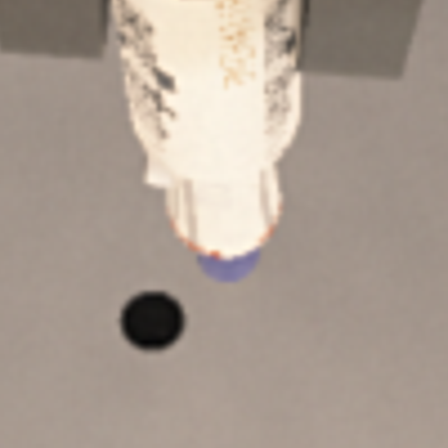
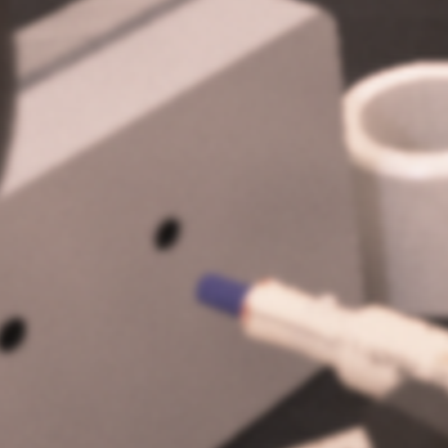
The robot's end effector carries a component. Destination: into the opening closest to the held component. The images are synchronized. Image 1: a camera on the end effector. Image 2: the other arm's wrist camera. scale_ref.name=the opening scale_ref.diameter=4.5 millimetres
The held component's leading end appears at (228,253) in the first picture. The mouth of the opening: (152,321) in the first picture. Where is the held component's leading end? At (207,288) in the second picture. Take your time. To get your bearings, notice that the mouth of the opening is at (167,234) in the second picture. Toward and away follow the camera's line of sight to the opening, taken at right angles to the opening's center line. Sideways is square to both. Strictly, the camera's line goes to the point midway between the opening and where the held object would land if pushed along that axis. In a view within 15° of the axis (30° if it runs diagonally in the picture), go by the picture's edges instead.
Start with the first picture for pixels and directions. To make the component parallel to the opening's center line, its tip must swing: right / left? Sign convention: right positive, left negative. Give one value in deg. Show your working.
Tip at (228,253)
30 mm back along its center line: (212,59)
If it were straight, that would be at (240,19)
The difference has a component of 27.8 px left
At about 19.35 px/mm, that's 27.8 / 19.35 = 1.4 mm
Its rear end leans asin(1.4 / 30) = 3° that way, so its tip points right
=> -3

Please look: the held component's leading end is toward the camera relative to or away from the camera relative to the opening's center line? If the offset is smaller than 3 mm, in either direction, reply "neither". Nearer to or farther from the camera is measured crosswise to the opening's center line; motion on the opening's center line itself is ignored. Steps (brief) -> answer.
The first picture: tip at (228,253), opening at (152,321)
The second picture: tip at (207,288), opening at (167,234)
Let g be the gap along the axis, d the offset away from the first picture's camera, and s the offset to the right in the first picture
s ≈ 4.9 mm
In the first picture it looks 4.1 mm out along the axis: 0.37 g + 0.93 d - 0.04 s = 4.1
In the second picture it looks 7.0 mm out along the axis: 0.76 g + 0.51 d - 0.41 s = 7.0
Solving: g = 11.9 mm, d = -0.1 mm
=> neither

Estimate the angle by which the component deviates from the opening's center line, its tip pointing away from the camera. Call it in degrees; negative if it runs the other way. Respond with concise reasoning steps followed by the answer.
Tip at (228,253)
30 mm back along its center line: (212,59)
If it were straight, that would be at (240,19)
The difference has a component of 39.4 px toward the camera
At about 16.88 px/mm, that's 39.4 / 16.88 = 2.3 mm
Its rear end leans asin(2.3 / 30) = 4° that way, so its tip points away from the camera
=> 4
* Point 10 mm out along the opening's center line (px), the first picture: (151,262)
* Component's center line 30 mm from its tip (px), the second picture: (405,361)
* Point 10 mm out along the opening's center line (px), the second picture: (224,261)
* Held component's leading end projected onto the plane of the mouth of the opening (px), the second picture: (137,253)
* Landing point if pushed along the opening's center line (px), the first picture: (224,324)
